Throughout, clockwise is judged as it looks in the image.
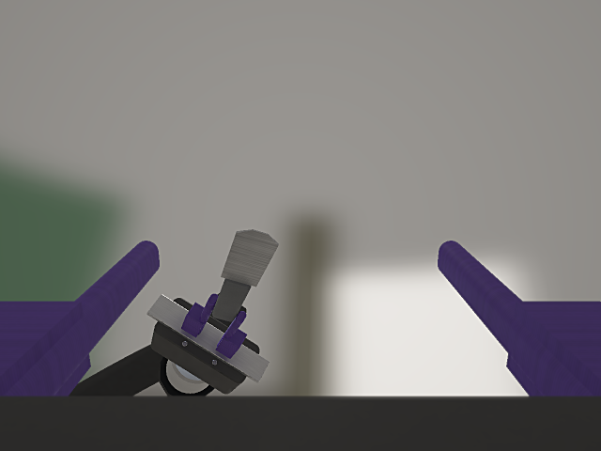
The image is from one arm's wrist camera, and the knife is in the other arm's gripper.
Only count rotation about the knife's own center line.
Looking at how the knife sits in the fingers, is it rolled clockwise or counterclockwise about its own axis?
Counterclockwise
